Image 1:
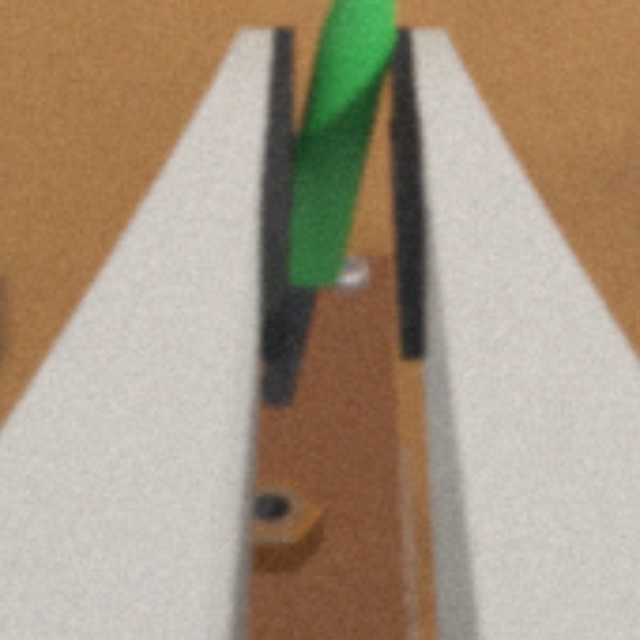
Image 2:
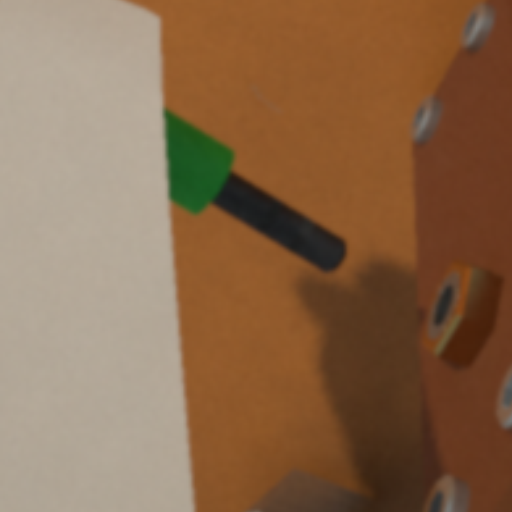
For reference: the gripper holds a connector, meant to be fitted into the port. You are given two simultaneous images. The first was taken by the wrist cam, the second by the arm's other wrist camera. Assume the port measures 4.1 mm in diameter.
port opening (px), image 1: [269, 507]
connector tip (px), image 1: [274, 401]
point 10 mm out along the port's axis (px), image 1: [268, 412]
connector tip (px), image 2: [339, 259]
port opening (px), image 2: [443, 305]
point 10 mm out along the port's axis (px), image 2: [347, 268]
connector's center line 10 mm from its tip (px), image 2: [250, 204]
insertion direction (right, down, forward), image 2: [0.91, 0.37, 0.20]
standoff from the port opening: 11.1 mm
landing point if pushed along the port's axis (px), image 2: [446, 299]
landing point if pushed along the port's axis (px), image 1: [275, 506]
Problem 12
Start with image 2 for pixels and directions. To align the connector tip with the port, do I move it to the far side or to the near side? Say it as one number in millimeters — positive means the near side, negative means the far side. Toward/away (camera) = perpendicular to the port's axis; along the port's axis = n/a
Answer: -0.2
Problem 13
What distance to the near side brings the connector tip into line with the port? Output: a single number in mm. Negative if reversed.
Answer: -0.2
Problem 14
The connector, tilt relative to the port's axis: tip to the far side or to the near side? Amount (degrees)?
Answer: 6° to the far side
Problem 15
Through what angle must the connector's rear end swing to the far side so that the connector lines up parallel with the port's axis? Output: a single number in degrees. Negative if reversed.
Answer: 6
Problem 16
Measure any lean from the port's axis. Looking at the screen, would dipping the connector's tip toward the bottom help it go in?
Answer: No
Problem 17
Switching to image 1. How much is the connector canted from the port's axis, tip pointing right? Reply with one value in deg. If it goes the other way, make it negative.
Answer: -12
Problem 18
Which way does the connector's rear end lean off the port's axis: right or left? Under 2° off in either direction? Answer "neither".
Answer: right
